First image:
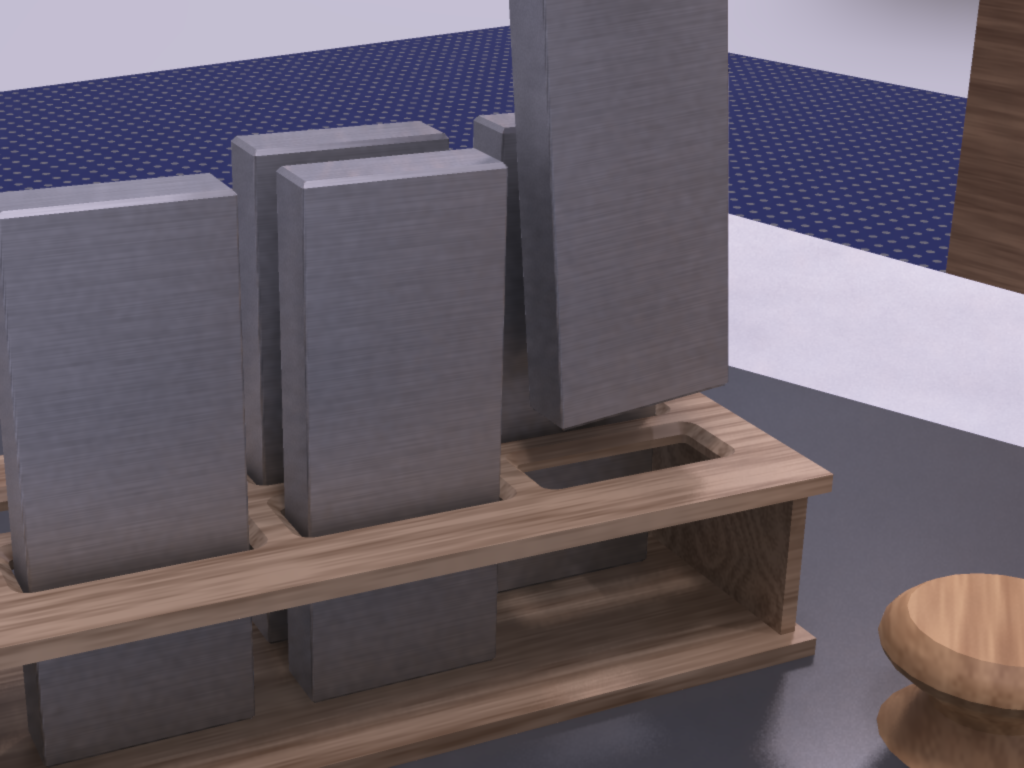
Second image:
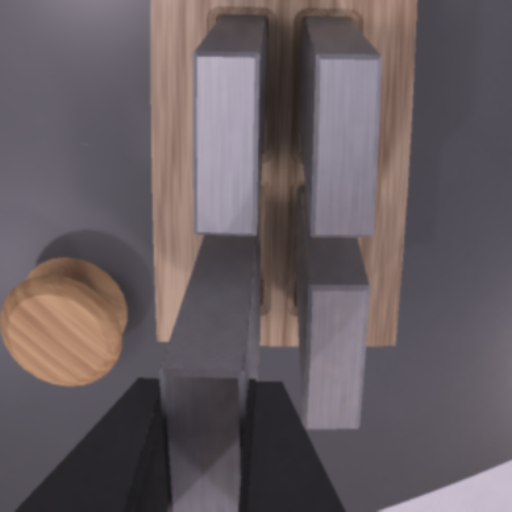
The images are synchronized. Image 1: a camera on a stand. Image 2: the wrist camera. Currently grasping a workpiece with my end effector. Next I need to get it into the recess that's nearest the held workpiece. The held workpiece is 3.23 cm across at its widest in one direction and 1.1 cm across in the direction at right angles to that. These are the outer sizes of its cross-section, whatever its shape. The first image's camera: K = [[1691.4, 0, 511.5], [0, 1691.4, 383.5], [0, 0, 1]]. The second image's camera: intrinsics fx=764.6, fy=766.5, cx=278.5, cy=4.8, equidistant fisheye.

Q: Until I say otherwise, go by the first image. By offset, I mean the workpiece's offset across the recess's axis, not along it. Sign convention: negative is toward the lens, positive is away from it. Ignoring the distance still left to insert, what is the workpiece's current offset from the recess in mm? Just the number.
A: 0.6

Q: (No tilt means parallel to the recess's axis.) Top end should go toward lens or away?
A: away

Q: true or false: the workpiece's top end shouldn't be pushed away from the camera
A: false

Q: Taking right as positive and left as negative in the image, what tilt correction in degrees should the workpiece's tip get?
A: -4°

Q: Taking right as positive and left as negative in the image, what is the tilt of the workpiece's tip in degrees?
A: 4°

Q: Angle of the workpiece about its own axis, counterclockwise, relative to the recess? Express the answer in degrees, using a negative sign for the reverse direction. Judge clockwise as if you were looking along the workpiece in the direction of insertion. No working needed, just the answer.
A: 1
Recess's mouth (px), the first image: (621, 453)
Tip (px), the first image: (630, 397)
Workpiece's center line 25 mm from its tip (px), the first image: (626, 255)
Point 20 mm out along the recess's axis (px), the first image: (627, 341)
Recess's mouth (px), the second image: (239, 249)
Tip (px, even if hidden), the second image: (237, 270)
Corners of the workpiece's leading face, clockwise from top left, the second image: (215, 207), (257, 208), (258, 329), (217, 329)
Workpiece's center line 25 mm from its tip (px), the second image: (230, 311)
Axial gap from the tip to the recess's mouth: 9.9 mm
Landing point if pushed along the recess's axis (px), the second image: (239, 254)
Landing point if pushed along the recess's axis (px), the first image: (627, 452)
